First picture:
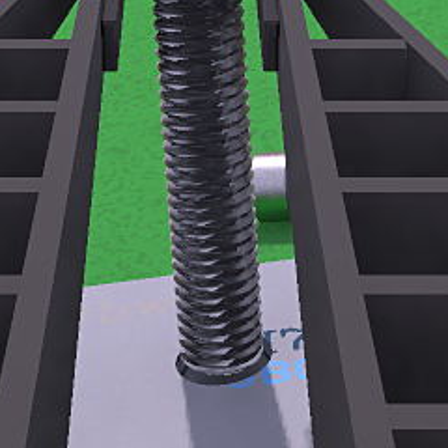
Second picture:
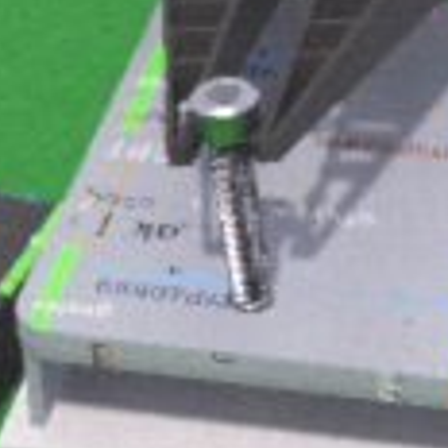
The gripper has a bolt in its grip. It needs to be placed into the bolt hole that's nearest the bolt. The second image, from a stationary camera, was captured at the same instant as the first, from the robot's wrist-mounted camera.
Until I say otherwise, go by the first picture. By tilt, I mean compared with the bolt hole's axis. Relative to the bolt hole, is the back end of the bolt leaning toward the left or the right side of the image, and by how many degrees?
Toward the right side, 5 degrees
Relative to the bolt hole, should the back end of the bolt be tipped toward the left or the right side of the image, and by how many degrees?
Toward the left side, 5 degrees
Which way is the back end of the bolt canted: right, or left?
It's canted right.
